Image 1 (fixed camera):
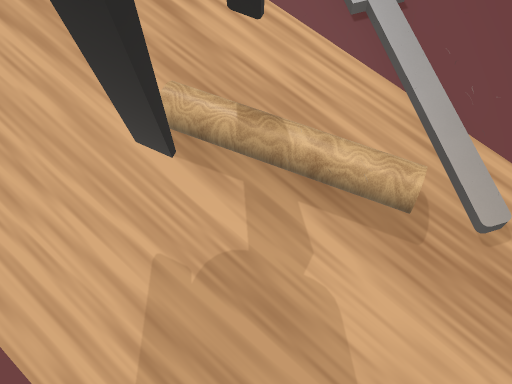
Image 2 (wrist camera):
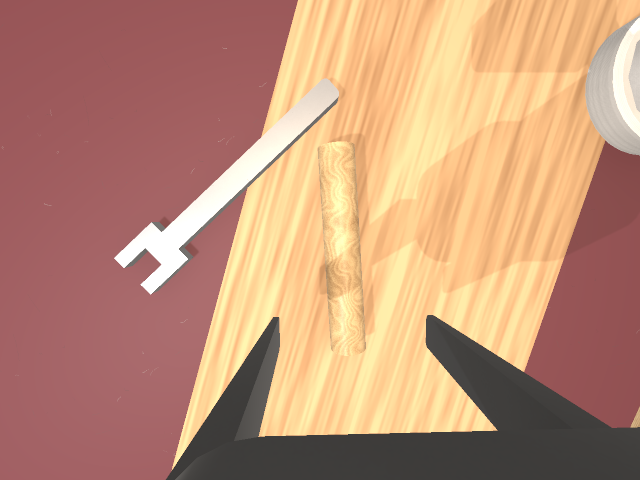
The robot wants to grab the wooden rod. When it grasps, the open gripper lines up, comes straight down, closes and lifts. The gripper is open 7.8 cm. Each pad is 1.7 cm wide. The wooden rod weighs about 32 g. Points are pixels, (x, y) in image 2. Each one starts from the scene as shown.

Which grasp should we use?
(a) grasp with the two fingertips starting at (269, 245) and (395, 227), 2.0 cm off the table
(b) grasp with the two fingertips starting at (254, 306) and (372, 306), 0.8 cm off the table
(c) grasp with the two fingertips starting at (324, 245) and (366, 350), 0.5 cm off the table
(b)

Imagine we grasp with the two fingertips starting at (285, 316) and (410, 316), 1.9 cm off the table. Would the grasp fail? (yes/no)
yes

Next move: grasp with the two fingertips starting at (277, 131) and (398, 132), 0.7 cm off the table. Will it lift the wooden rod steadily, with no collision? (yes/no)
no
